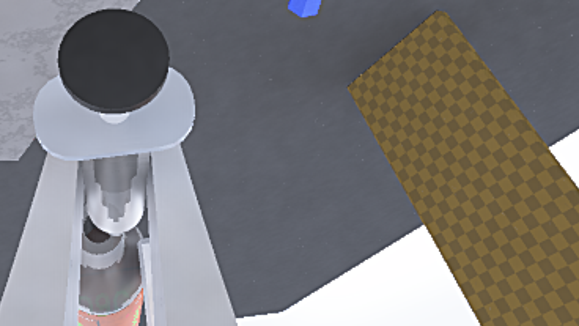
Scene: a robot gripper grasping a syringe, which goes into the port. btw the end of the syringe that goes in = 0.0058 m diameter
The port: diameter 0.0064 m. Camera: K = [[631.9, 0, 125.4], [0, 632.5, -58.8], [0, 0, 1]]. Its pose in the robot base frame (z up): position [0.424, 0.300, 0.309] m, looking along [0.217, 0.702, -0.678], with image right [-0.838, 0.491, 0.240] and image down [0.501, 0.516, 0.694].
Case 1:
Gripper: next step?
Move the syringe 0.37 cm left. Then guide it straight in.
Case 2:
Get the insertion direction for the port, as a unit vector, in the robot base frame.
[0.49, 0.87, -0.10]
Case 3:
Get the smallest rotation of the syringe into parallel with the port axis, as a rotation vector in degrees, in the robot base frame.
[0, 0, 0]
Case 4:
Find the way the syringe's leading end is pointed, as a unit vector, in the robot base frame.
[0.49, 0.87, -0.10]
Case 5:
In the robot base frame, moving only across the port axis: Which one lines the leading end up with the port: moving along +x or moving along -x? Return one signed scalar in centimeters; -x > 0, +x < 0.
-0.32
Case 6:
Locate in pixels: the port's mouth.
[98, 227]
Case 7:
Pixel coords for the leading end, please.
[115, 224]
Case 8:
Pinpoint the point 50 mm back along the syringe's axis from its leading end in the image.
[114, 134]
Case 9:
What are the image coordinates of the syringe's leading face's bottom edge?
[115, 236]
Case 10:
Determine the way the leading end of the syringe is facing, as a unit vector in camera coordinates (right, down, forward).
[-0.01, 0.62, 0.78]
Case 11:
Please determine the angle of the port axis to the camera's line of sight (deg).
14°
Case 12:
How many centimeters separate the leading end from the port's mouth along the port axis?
Hard to tell from nearly end-on: probably 0.00 to 1.10 cm. A side view would settle it.
